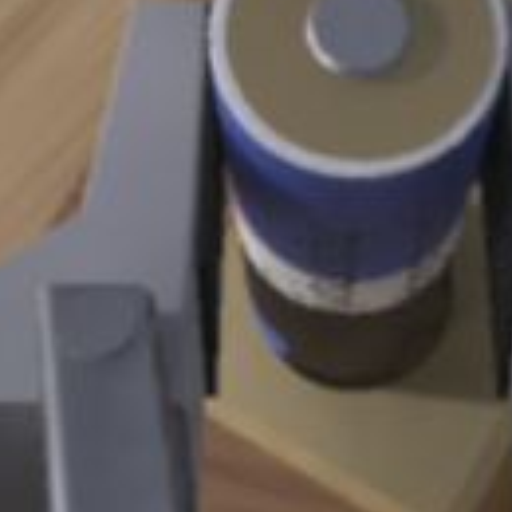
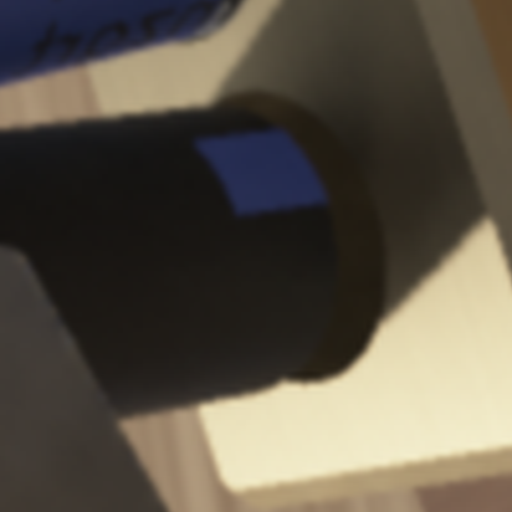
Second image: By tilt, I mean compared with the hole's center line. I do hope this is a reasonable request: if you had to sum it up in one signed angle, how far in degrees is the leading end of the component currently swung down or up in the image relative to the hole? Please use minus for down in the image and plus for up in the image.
-6°

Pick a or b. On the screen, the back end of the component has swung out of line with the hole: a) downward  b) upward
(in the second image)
b

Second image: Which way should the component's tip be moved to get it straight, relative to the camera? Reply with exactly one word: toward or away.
toward

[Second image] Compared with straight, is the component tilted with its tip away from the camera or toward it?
It's tilted with its tip away from the camera.

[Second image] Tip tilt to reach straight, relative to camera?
7° toward the camera.

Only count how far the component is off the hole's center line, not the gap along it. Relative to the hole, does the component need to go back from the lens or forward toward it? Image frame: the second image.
Forward toward the lens, 0.8 mm.
